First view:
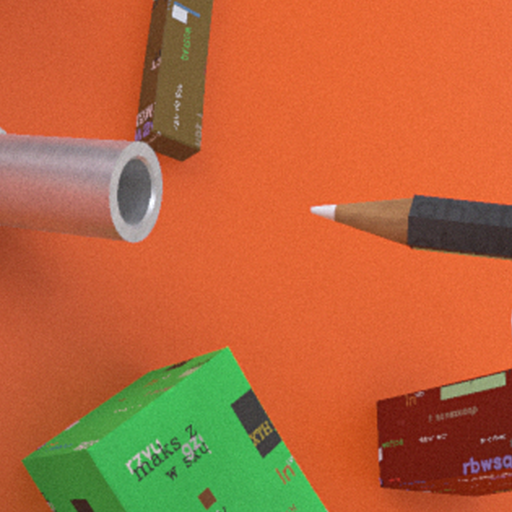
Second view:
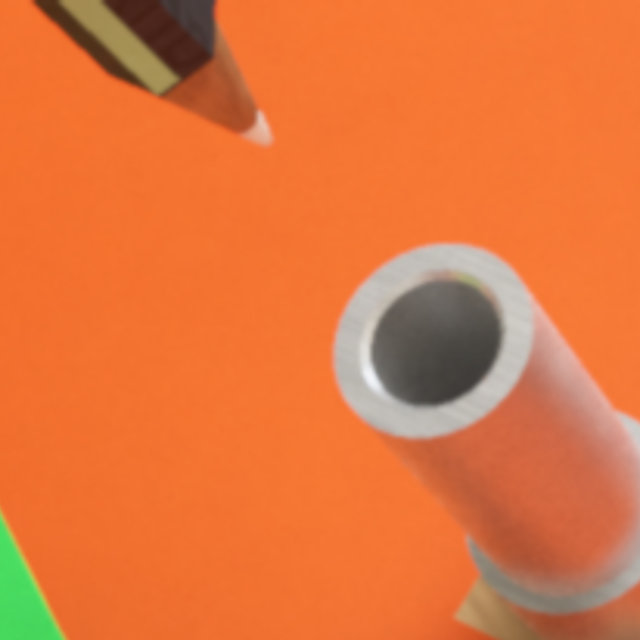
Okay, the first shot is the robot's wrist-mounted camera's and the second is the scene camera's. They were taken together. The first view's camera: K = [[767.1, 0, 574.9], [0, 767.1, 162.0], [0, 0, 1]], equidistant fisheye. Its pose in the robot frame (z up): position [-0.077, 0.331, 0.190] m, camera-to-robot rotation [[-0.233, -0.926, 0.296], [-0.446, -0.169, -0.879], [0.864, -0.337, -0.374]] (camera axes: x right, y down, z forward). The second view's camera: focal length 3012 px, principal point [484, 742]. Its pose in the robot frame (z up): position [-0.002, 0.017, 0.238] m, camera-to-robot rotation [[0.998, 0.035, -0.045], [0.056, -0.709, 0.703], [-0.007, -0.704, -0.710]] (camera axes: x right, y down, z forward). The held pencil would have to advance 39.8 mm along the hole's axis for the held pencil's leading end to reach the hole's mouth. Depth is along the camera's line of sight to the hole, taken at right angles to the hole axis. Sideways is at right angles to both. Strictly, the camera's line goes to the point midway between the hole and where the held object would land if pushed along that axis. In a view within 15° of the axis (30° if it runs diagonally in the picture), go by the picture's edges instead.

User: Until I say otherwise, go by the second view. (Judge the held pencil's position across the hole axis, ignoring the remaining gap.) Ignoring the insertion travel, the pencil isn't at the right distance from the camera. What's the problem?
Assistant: It's too far from the camera.
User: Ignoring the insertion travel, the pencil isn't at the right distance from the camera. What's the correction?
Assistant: Bring it closer to the camera.
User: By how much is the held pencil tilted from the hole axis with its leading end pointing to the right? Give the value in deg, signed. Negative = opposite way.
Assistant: 3
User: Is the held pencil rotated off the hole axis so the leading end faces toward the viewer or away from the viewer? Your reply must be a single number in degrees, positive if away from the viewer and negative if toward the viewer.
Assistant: 1
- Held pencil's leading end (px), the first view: [311, 209]
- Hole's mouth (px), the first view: [137, 192]
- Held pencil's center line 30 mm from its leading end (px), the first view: [469, 228]
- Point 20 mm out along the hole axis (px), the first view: [220, 199]
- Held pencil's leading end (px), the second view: [266, 140]
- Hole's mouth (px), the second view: [432, 339]
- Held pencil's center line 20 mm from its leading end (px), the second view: [159, 34]
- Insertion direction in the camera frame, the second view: [0.32, 0.29, 0.90]
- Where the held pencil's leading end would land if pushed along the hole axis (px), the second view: [425, 335]
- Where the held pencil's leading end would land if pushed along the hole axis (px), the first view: [135, 195]
